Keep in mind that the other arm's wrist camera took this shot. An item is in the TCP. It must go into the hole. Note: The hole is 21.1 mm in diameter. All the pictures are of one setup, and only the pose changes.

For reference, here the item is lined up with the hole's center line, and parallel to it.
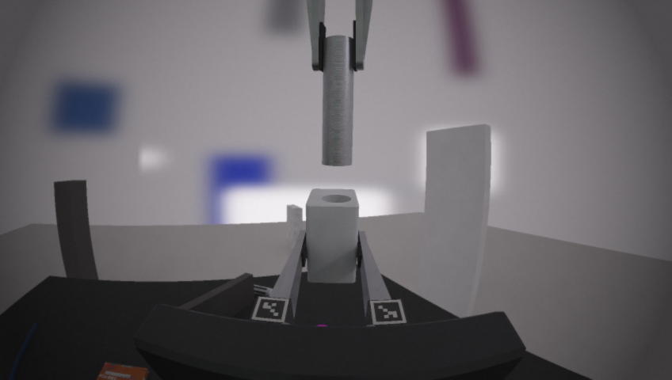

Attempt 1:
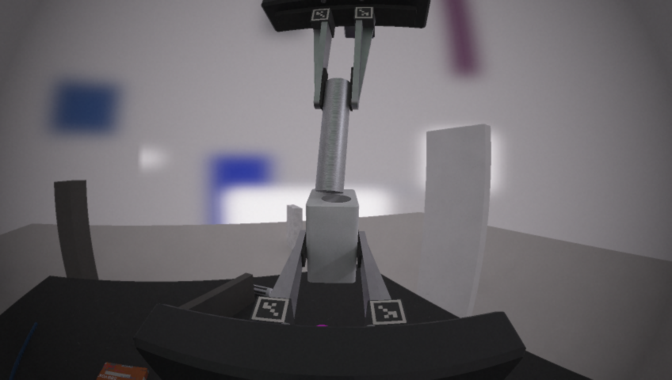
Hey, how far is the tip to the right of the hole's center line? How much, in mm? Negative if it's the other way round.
-5.1
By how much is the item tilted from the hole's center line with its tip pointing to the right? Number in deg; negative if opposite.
-4
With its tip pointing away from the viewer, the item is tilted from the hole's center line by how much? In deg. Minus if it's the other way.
-20
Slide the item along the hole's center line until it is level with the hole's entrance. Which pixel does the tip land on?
[329, 196]

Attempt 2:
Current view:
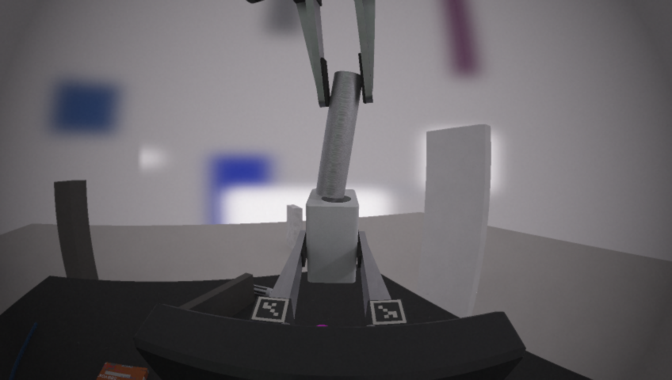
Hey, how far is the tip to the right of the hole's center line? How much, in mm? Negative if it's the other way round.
-4.6
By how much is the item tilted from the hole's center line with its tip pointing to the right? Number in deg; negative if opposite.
-8
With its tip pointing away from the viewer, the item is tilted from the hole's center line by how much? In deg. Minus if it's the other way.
-4
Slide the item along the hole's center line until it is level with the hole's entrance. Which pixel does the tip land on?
[329, 197]
